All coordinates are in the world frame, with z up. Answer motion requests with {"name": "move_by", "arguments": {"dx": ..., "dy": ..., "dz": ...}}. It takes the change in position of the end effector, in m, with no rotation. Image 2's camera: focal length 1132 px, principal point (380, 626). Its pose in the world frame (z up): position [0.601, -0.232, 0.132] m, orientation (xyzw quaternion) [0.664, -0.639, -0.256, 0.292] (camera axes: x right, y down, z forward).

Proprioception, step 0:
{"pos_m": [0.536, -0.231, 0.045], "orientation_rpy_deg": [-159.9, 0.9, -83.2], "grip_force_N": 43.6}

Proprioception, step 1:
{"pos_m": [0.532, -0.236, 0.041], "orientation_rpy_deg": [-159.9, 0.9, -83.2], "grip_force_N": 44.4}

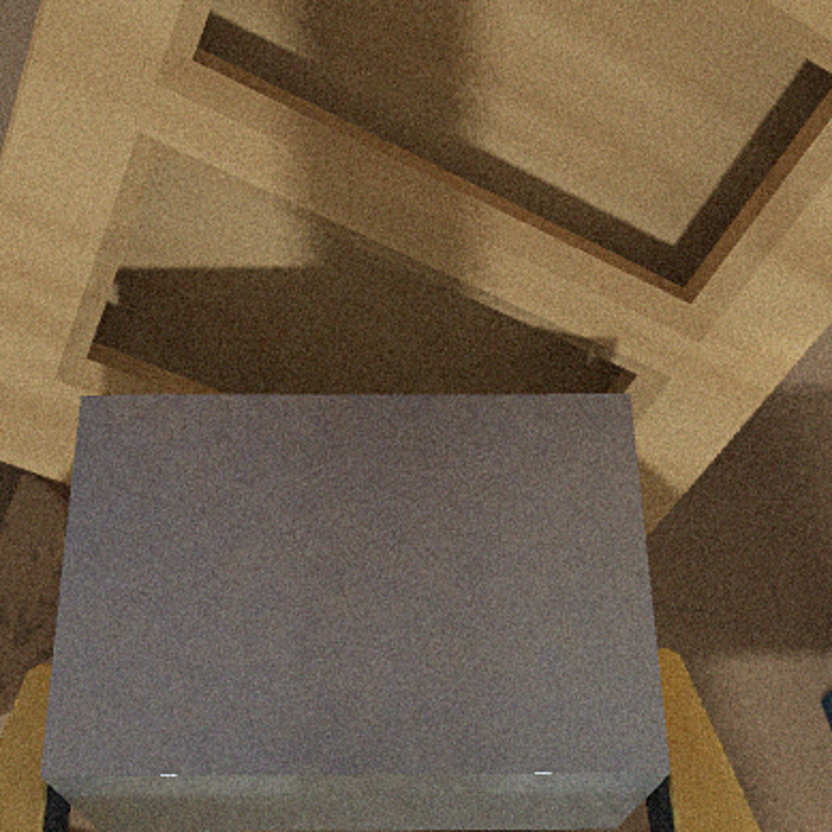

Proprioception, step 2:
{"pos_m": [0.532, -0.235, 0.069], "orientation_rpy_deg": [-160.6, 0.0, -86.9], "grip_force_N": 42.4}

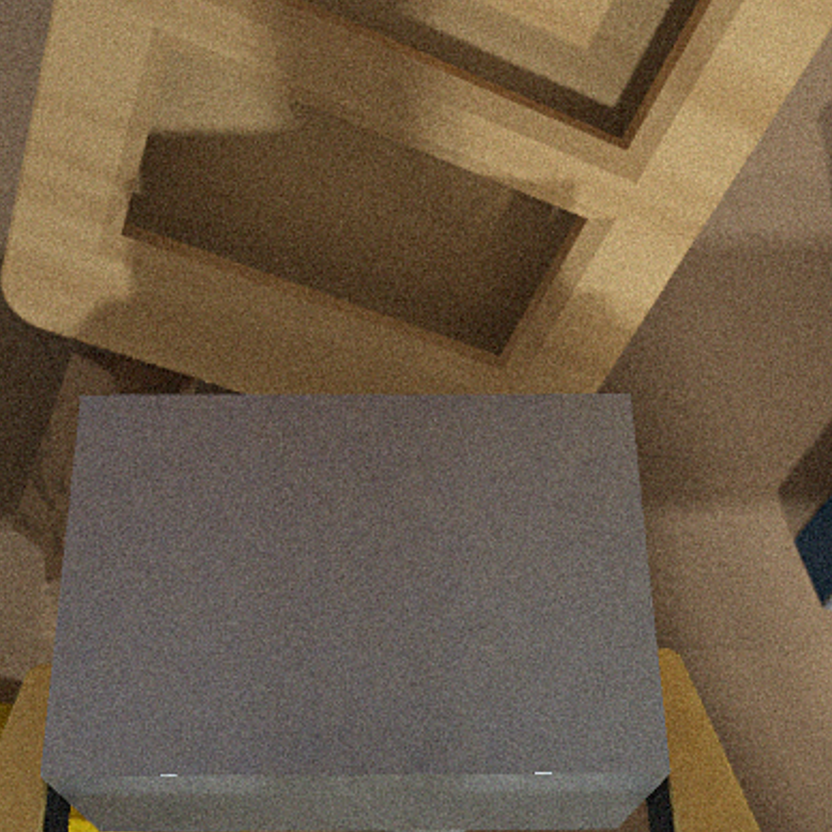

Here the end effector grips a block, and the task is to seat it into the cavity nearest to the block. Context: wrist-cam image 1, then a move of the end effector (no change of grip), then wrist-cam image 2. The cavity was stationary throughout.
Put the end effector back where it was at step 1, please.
{"name": "move_by", "arguments": {"dx": 0.000, "dy": -0.001, "dz": -0.028}}

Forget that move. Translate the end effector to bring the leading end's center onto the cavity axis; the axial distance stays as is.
{"name": "move_by", "arguments": {"dx": 0.005, "dy": 0.000, "dz": 0.000}}

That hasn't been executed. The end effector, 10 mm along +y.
{"name": "move_by", "arguments": {"dx": 0.000, "dy": 0.010, "dz": 0.000}}
